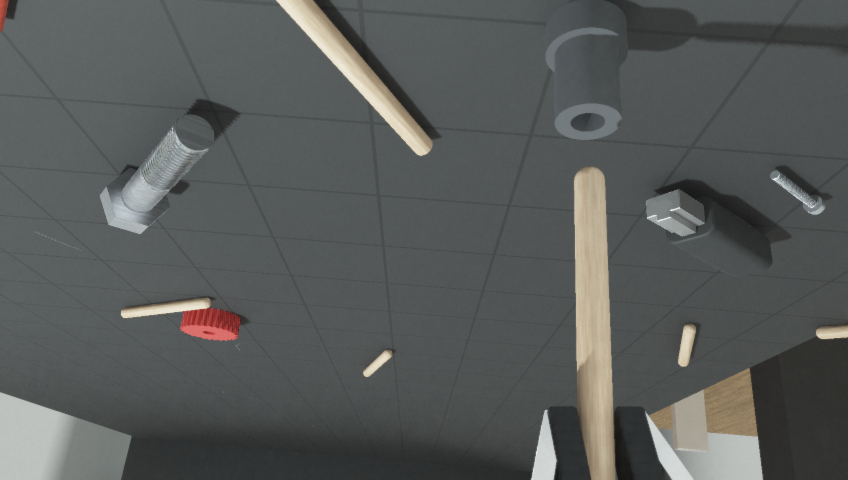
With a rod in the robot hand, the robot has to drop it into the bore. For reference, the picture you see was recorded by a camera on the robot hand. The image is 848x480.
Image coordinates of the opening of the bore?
[587, 122]

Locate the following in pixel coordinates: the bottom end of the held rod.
[589, 168]

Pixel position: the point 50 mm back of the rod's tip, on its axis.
[595, 421]

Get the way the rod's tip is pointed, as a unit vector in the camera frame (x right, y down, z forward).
[0.08, -0.91, 0.40]

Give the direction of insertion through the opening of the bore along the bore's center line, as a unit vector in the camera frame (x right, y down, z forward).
[0.08, -0.91, 0.40]

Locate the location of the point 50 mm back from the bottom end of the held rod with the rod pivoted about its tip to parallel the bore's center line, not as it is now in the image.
[595, 421]

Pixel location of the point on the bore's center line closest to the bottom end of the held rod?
[588, 169]

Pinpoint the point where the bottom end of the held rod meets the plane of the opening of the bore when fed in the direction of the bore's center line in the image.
[587, 121]

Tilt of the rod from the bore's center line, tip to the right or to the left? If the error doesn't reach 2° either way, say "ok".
ok
